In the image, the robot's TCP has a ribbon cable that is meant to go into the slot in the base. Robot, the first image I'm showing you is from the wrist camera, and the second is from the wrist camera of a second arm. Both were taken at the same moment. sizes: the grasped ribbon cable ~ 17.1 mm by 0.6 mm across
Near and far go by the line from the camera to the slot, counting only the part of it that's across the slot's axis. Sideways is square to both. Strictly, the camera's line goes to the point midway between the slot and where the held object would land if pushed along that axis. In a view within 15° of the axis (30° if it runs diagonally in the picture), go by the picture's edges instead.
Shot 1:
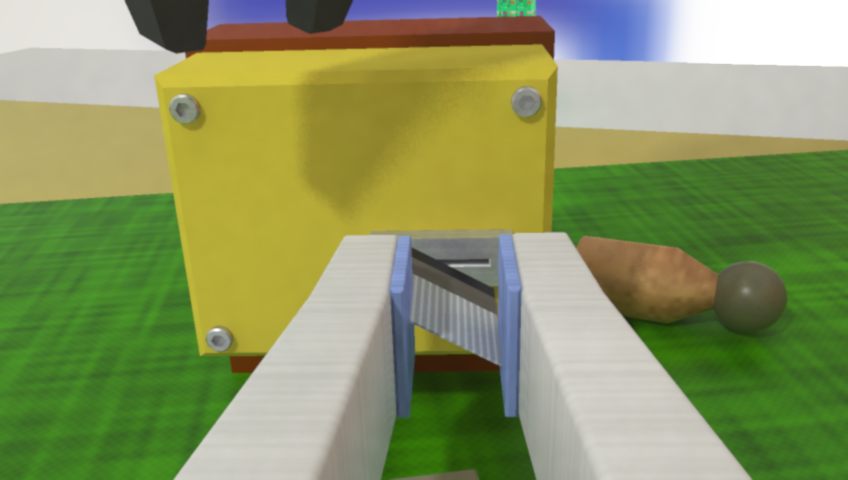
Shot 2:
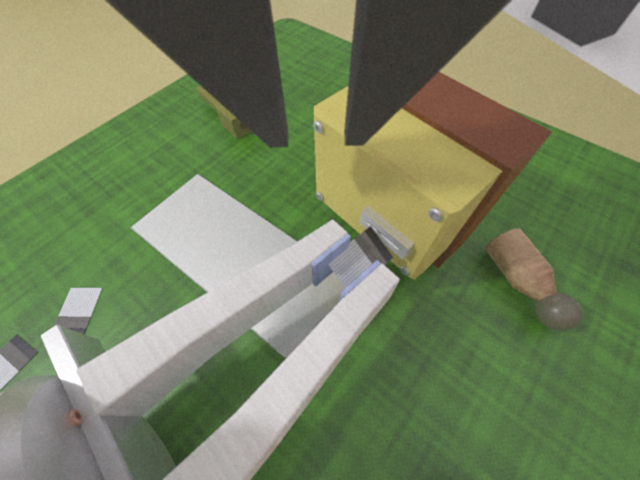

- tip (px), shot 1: (452, 269)
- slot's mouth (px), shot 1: (441, 262)
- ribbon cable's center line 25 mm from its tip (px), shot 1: (452, 339)
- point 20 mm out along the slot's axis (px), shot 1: (439, 314)
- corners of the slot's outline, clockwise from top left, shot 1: (393, 260), (489, 259), (489, 264), (393, 266)
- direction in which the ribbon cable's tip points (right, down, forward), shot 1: [0.03, -0.39, 0.92]
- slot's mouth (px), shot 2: (382, 235)
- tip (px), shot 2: (381, 241)
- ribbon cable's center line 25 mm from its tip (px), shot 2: (340, 278)
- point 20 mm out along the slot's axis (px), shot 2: (349, 263)
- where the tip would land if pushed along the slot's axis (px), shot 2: (385, 238)
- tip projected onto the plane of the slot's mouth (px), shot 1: (452, 263)
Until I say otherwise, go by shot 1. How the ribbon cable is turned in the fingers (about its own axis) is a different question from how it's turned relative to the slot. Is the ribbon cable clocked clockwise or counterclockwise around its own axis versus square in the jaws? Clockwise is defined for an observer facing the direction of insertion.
clockwise
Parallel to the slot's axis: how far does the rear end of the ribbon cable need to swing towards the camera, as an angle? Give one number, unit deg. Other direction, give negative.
0.0
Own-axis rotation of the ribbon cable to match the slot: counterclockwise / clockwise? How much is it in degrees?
counterclockwise, 29.6°
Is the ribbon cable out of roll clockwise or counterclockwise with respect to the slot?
clockwise
